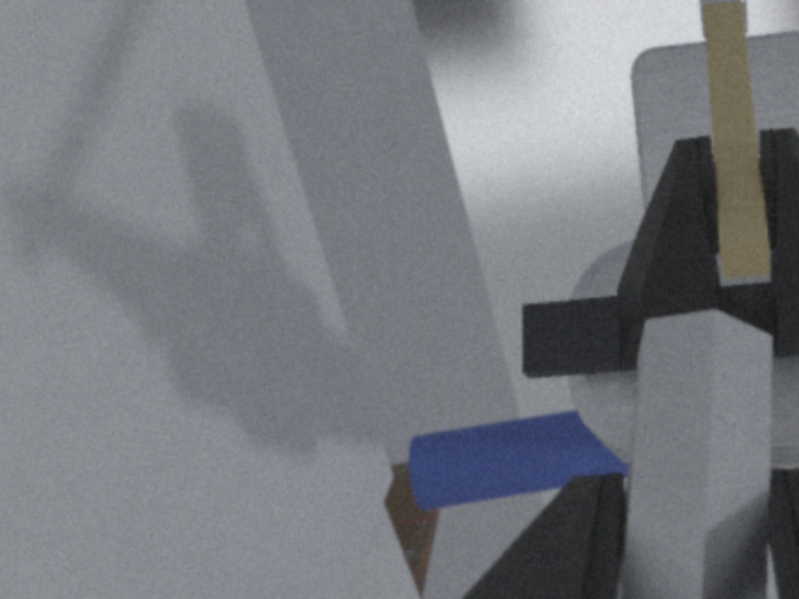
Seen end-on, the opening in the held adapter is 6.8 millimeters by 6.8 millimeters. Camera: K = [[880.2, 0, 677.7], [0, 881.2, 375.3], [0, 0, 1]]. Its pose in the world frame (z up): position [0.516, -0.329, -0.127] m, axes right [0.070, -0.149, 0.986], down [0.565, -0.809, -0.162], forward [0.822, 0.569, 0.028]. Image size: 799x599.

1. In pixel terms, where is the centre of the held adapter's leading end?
(703, 342)
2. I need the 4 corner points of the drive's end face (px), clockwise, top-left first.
(719, 246), (768, 242), (770, 274), (723, 278)
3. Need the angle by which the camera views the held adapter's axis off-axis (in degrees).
62°
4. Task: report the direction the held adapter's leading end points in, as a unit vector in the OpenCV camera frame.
[0.06, -0.90, 0.44]
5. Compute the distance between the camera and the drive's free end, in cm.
11.7 cm
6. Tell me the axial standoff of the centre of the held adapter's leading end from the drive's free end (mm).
24.8 mm
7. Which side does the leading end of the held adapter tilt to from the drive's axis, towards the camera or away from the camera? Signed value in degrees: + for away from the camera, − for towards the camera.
-8
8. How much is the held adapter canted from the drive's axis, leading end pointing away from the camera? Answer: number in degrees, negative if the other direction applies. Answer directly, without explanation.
-8
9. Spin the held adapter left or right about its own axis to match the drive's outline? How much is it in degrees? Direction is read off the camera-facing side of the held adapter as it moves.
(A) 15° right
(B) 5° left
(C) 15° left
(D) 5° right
C
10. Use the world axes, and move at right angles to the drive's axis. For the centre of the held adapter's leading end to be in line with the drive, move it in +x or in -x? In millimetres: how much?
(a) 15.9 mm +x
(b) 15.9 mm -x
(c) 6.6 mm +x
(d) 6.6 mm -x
a
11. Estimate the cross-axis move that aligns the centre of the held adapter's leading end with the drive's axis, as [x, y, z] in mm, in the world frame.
[15.9, -0.7, 5.7]
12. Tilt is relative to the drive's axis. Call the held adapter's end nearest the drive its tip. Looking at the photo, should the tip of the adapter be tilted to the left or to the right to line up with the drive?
To the left.
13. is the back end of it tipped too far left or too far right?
left
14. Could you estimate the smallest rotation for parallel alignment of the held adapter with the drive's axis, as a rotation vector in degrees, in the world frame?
[-5, 1, -8]
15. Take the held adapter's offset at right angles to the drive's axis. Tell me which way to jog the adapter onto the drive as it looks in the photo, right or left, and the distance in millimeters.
Right, 5.4 millimeters
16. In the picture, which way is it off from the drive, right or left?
left
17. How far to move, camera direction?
16.0 mm away from the camera.
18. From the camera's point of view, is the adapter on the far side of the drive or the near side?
The near side
